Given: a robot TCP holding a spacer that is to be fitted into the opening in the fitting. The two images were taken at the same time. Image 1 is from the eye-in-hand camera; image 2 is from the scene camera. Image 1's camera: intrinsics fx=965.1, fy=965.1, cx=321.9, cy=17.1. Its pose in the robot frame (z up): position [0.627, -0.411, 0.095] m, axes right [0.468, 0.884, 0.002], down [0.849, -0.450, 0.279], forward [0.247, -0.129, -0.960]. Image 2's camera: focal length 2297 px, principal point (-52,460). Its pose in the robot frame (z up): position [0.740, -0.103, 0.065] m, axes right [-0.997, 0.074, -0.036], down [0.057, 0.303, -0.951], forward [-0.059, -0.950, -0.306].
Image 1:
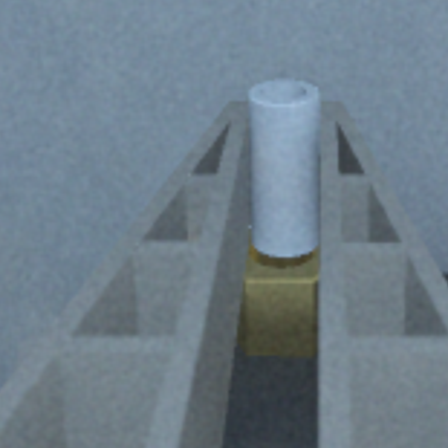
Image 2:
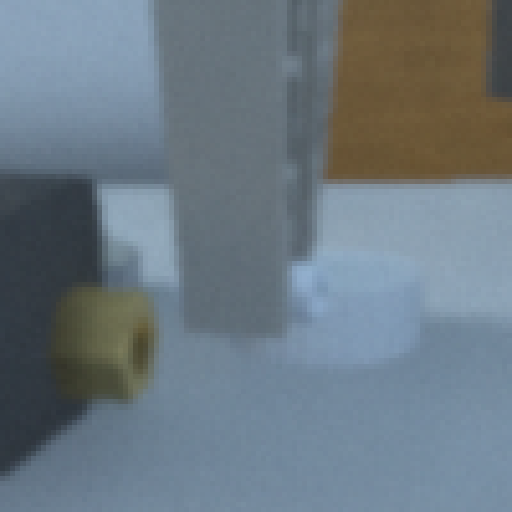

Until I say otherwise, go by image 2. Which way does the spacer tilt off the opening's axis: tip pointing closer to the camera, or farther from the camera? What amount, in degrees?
0°
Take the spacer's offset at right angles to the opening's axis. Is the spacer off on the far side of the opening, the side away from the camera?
No
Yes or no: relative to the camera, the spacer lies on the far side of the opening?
No
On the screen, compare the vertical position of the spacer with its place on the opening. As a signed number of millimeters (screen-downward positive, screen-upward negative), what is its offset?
-9.9 mm
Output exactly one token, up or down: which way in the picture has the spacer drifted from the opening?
up
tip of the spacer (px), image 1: (286,239)
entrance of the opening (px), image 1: (282,250)
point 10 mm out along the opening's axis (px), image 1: (281,188)
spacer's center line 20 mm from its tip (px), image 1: (283,98)
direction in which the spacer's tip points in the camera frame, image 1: [0.00, 0.96, 0.29]
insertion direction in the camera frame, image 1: [0.00, 0.96, 0.28]
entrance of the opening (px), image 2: (141,347)
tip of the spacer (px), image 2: (186,286)
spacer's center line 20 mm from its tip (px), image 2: (313,293)
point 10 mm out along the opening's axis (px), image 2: (202,352)
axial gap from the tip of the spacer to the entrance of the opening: 7.8 mm
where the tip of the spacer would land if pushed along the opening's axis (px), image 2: (138,283)
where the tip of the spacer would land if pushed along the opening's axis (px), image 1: (286,290)
